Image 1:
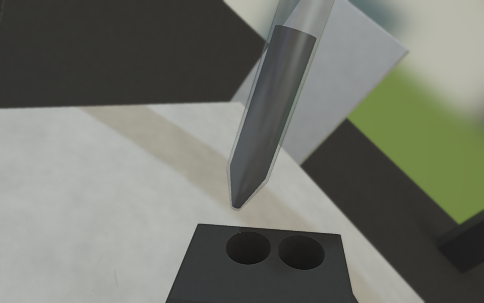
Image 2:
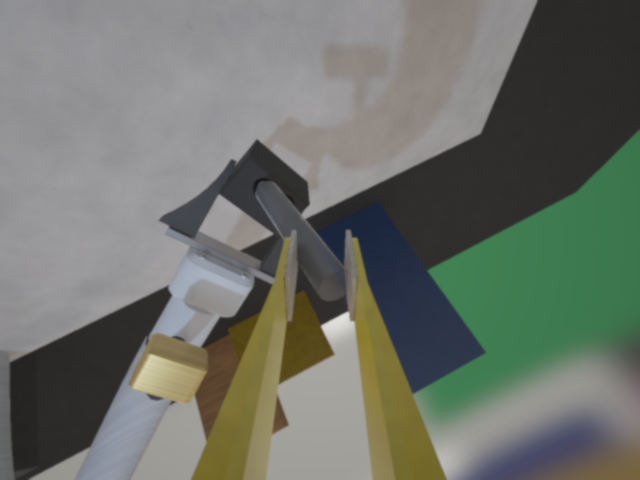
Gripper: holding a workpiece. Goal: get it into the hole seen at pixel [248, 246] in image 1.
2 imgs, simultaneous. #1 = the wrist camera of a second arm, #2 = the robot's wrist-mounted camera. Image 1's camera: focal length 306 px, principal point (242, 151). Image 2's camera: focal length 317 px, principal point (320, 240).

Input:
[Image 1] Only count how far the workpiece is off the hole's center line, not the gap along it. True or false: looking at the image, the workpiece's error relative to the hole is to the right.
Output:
False
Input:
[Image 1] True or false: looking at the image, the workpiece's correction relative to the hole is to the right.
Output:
True
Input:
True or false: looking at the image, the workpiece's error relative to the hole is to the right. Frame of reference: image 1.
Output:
False
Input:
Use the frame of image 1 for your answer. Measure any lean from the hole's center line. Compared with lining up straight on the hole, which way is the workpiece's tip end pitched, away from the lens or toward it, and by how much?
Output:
Toward the lens, 9°
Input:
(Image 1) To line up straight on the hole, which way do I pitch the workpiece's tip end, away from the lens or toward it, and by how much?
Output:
Away from the lens, 9°
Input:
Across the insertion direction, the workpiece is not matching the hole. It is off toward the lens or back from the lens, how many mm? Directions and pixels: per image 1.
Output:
Back from the lens, 6.5 mm.
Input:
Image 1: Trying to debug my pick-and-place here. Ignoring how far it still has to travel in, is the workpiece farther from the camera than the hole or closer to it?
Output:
Farther
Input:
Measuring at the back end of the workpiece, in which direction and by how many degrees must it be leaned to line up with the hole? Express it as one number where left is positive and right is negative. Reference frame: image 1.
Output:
+19°
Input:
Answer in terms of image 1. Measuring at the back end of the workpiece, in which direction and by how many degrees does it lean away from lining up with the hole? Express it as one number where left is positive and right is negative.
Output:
-19°
